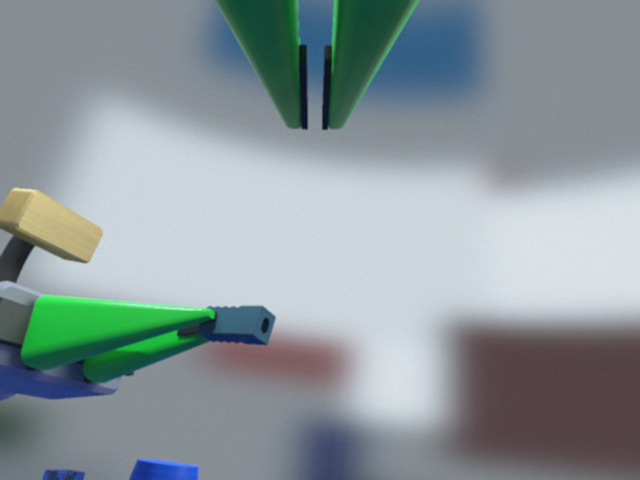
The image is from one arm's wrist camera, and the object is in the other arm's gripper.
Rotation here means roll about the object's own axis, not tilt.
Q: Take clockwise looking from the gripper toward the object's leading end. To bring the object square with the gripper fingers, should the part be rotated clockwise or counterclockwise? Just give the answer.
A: clockwise
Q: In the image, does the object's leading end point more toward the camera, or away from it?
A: toward
